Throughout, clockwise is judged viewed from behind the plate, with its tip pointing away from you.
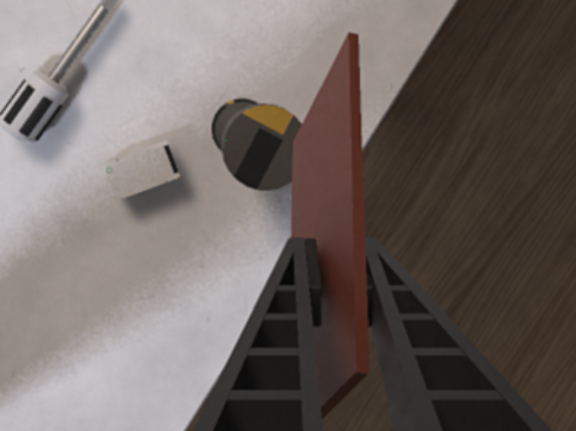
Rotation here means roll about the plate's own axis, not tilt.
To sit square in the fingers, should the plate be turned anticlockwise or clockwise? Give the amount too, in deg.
17° anticlockwise

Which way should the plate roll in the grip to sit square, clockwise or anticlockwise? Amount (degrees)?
17° anticlockwise
